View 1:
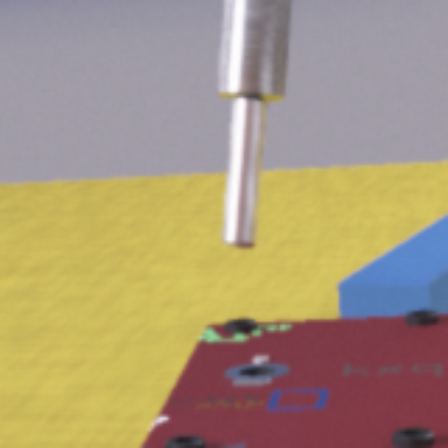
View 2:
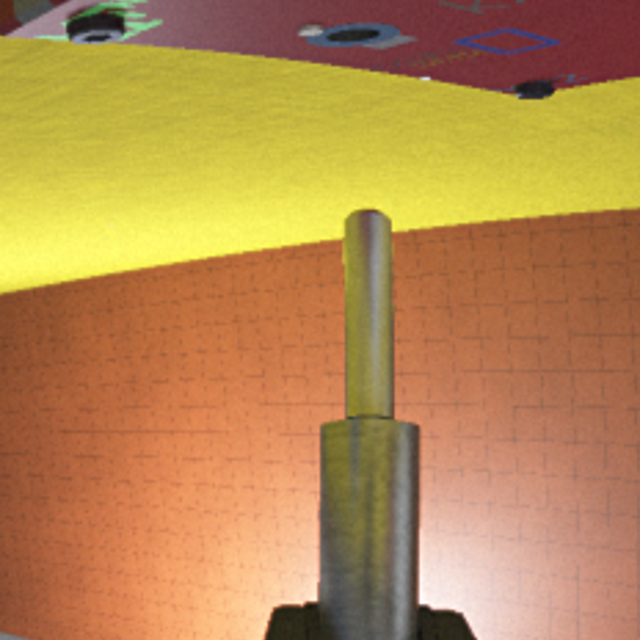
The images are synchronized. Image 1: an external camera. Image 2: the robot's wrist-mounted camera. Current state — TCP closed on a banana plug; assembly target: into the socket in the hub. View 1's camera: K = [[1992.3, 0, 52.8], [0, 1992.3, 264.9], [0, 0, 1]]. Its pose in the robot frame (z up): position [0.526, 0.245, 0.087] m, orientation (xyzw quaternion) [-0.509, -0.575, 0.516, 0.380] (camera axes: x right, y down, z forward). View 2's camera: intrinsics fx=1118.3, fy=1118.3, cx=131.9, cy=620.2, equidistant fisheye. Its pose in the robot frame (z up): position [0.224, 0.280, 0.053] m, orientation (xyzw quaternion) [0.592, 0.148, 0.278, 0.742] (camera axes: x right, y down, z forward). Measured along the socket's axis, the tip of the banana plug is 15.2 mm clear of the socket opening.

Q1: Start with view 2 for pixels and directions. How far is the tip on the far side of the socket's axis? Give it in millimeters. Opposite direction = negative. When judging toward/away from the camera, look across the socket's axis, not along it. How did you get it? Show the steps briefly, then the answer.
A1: View 2: tip at [367, 214], socket at [353, 35]
View 1: tip at [238, 247], socket at [257, 371]
Let g be the gap along the axis, d the offset away from view 2's camera, and s the offset to the right in view 2
s ≈ -0.6 mm
In view 2 it looks 15.0 mm out along the axis: 0.97 g + 0.24 d = 15.0
In view 1 it looks -1.1 mm across the axis (right is positive): -0.74 d + 0.67 s = -1.1
Solving: g = 15.2 mm, d = 0.9 mm
Final answer: 0.9
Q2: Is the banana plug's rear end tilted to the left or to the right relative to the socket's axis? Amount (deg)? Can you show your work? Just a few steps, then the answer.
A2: Tip at [367, 214]
30 mm back along its center line: [368, 577]
If it were straight, that would be at [395, 567]
The difference has a component of 26.0 px to the left
At about 12.05 px/mm, that's 26.0 / 12.05 = 2.2 mm
Its rear end leans asin(2.2 / 30) = 4° that way, so its tip points to the right
Final answer: 4° left
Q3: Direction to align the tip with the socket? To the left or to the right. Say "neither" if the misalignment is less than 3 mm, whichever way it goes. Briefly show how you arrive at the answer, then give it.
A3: Tip at [367, 214], socket at [353, 35]
Gap along the axis ≈ 15.2 mm
Pushed straight in, it lands at [346, 38]
Its miss has a component of 7.1 px to the left
Scale that way ≈ 12.08 px/mm
Offset = 7.1 / 12.08 = 0.6 mm
Final answer: neither
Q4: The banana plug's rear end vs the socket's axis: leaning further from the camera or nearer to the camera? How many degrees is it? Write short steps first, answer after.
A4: If it were straight, the banana plug would be seen about 85° from end-on
It's seen about 70° from end-on
Its rear end leans 85 - 70 = 15° nearer to the camera, so its tip points further from the camera
Final answer: 15° nearer
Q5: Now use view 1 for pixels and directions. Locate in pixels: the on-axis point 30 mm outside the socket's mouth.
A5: [239, 122]
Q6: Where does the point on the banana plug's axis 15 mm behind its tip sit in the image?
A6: [248, 121]
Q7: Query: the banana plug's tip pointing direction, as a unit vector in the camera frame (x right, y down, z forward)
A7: [-0.08, 1.00, -0.04]
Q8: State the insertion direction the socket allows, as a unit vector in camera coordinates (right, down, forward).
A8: [0.09, 0.98, 0.18]
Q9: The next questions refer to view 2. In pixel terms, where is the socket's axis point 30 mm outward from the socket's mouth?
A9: [390, 390]
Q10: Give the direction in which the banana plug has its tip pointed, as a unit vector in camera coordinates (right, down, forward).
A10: [0.02, -1.00, -0.01]
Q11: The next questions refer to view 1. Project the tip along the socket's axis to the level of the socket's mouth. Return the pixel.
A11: [248, 372]
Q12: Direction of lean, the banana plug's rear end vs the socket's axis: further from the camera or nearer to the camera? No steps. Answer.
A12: Further
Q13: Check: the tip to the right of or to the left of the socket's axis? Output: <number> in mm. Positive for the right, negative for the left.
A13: -1.1
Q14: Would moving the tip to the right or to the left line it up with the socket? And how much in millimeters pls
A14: 1.1 mm right
